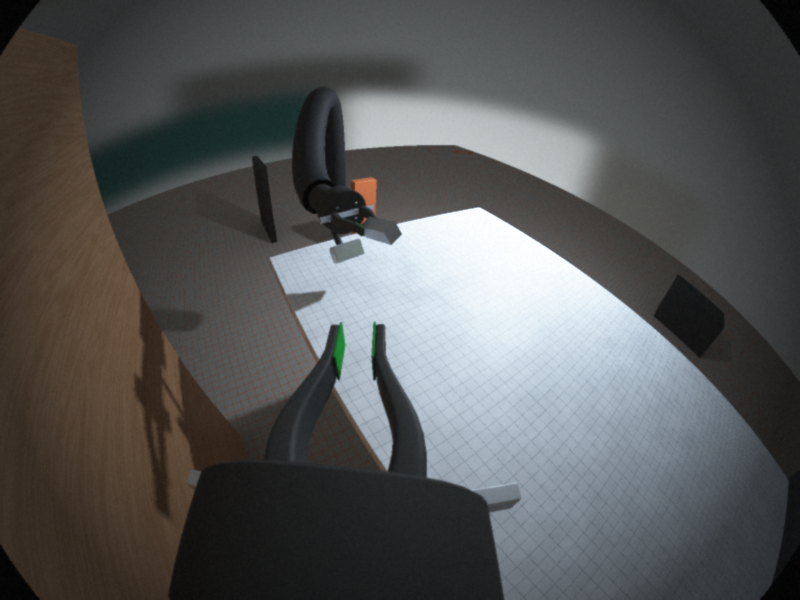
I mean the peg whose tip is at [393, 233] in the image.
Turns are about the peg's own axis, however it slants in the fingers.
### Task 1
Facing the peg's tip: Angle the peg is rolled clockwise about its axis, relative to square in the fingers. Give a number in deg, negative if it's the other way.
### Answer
-27
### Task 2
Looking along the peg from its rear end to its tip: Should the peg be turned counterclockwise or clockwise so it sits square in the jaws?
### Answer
counterclockwise
